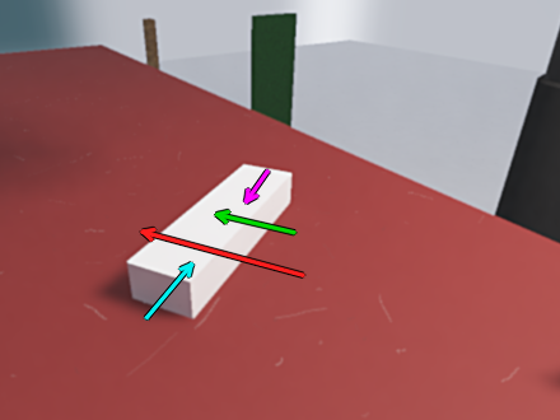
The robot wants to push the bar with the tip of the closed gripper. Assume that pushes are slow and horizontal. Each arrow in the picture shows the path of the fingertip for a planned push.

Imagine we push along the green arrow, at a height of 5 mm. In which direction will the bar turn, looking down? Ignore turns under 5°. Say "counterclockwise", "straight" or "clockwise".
counterclockwise
